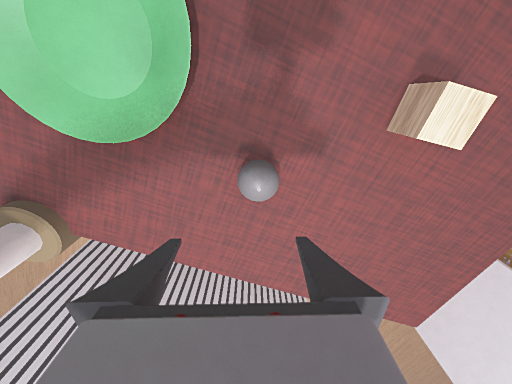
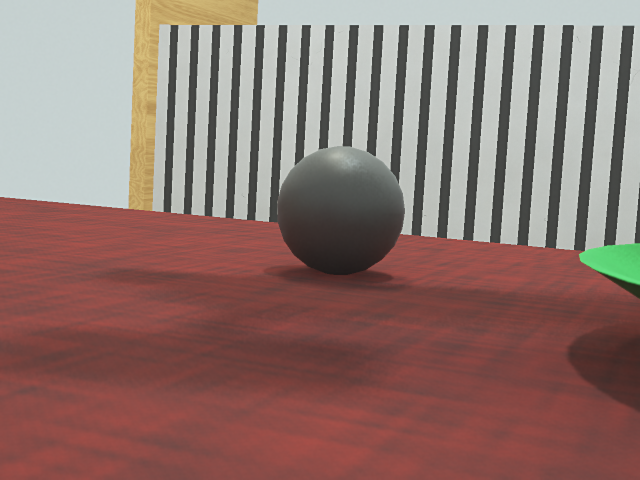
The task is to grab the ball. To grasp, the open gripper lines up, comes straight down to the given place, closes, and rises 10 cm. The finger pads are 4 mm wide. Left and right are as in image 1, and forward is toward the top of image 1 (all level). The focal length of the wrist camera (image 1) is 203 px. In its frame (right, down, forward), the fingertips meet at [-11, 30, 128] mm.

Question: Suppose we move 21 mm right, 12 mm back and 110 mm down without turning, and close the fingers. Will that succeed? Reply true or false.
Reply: true

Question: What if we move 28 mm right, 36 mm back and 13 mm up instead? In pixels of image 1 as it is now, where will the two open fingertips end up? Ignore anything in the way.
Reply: [227, 298] and [337, 296]

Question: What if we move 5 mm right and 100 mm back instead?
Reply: [206, 335] and [291, 333]

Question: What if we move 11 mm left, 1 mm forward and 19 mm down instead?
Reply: [174, 221] and [275, 220]

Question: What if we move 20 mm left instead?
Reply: [149, 240] and [263, 239]

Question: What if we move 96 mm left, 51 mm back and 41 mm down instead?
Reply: [99, 256] and [178, 255]

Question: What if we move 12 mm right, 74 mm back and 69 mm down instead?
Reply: [222, 253] and [288, 252]

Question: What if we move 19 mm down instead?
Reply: [189, 223] and [290, 222]

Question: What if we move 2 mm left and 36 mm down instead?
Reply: [193, 211] and [284, 209]
